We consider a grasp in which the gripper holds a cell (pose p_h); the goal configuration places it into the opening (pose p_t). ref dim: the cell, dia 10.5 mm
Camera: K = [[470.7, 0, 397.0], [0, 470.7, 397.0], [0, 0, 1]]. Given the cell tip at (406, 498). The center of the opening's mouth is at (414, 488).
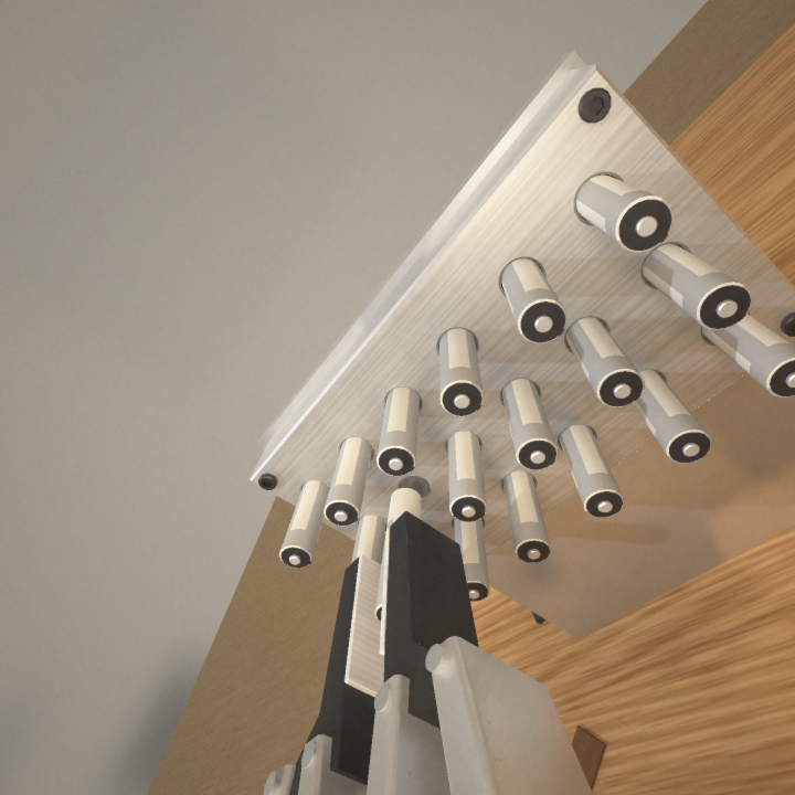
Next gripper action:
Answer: Move the cell 3 mm right and 2 mm to the far side. Then slide it straight in.

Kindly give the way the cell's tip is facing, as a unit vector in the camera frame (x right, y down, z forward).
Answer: [0.09, -0.53, 0.85]

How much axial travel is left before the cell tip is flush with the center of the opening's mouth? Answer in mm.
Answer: 7 mm

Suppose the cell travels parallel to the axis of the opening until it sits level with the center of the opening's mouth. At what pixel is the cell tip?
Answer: (407, 484)

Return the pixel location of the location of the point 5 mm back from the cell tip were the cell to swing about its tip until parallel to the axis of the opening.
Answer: (405, 509)

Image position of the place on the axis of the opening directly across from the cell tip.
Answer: (413, 503)

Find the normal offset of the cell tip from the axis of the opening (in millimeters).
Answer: 3 mm
